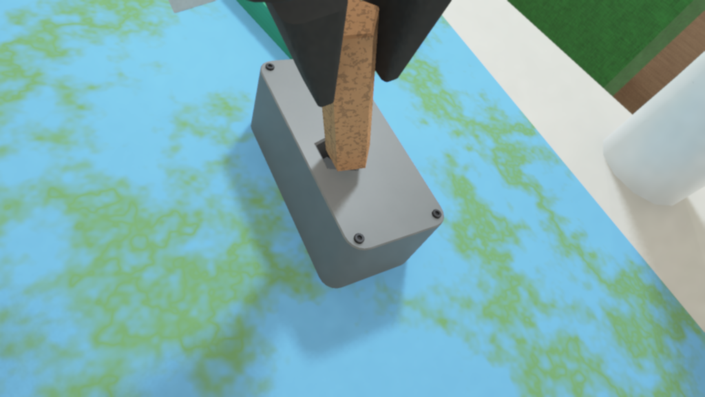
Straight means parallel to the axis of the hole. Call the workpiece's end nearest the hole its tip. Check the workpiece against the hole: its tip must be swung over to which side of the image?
Left
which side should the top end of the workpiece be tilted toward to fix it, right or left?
right
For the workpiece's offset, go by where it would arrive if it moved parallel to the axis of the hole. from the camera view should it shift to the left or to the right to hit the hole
to the left
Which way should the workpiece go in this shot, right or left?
It should go left.
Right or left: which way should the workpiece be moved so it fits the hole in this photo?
left
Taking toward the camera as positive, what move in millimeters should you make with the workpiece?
-3 mm
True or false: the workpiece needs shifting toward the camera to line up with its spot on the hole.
False
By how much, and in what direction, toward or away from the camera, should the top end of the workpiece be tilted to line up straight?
14° away from the camera
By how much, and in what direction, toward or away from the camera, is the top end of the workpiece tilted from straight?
14° toward the camera
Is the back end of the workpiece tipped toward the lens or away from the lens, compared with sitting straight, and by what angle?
Toward the lens, 14°
